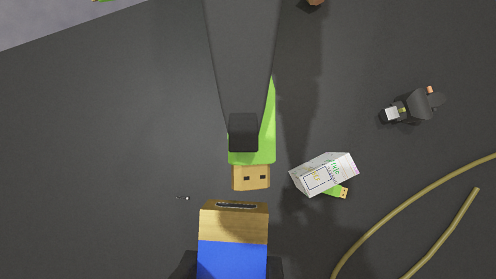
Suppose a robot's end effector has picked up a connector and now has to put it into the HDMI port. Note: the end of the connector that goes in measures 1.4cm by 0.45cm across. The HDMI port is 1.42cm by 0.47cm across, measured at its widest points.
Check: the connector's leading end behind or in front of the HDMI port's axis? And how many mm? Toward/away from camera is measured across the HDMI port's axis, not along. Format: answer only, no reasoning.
Behind, 0.1 mm
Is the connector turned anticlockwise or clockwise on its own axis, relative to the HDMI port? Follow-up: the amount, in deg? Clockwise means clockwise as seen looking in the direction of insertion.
Anticlockwise, 26 degrees
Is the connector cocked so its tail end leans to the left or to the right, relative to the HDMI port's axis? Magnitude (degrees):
Left, 3 degrees
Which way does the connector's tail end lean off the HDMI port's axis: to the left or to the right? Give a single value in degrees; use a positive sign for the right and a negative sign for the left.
-3
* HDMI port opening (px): [236, 205]
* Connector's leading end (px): [252, 188]
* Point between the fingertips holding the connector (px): [245, 149]
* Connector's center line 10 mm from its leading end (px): [252, 160]
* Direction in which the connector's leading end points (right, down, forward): [0.01, 1.00, 0.02]
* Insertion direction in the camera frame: [-0.05, 1.00, 0.00]
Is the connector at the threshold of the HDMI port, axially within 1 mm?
No
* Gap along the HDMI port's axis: 6.4 mm
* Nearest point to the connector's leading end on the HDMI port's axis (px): [236, 187]
